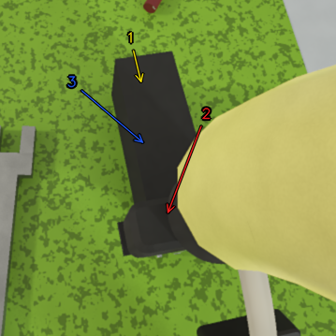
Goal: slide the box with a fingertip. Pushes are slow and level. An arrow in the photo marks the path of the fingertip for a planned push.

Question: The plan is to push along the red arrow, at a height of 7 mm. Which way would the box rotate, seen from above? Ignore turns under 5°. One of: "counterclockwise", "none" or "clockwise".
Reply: clockwise
